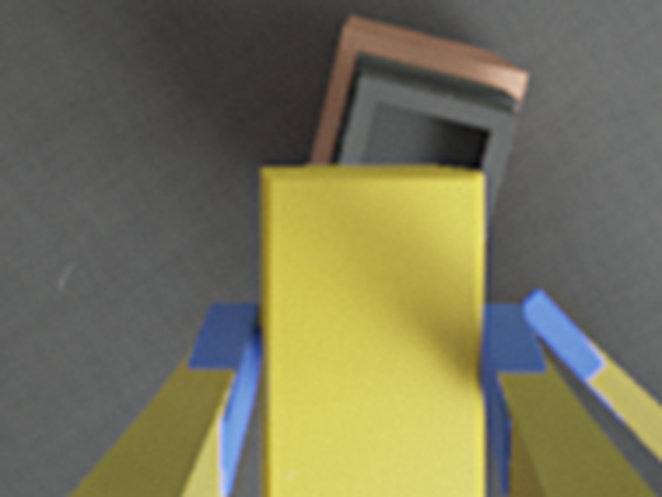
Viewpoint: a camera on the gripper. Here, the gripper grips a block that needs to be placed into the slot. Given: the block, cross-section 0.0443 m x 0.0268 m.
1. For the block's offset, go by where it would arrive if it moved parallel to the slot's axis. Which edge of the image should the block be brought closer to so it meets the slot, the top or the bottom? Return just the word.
bottom

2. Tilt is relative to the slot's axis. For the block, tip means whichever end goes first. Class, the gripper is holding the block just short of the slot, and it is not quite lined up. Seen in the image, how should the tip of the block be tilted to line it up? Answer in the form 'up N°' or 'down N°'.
up 8.8°

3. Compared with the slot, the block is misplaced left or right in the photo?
Left

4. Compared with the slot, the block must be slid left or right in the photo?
Right

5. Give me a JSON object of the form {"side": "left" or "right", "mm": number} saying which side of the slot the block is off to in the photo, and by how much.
{"side": "left", "mm": 12.2}

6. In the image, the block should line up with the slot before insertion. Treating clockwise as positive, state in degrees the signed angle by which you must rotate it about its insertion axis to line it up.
+13.6°

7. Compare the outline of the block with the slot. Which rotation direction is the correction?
Clockwise

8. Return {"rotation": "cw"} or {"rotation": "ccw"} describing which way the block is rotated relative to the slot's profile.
{"rotation": "ccw"}

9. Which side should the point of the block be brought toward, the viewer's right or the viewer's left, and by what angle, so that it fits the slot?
The viewer's right, 6.7°
